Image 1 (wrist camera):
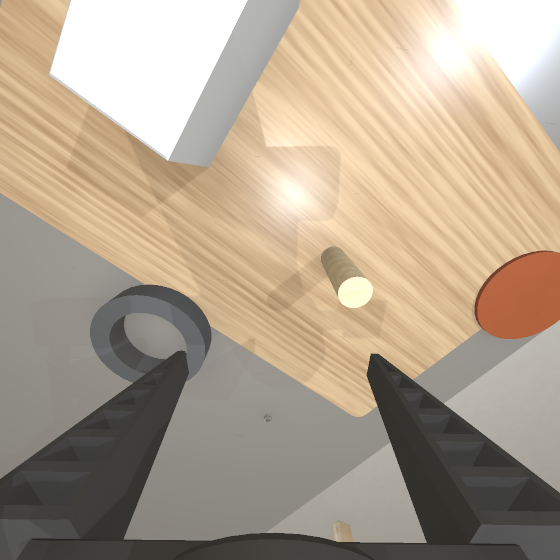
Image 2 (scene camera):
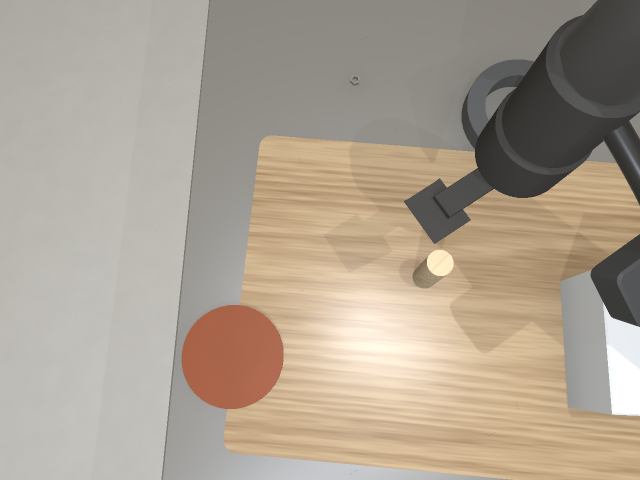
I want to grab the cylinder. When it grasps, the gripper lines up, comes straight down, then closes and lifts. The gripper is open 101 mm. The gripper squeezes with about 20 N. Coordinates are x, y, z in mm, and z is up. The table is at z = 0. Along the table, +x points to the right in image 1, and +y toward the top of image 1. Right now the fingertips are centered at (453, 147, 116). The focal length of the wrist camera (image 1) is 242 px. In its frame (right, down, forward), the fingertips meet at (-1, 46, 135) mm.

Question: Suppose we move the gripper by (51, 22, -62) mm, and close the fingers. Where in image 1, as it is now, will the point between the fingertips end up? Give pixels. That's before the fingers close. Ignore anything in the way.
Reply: (345, 282)

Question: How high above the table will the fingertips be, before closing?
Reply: 54 mm

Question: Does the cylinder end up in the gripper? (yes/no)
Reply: yes
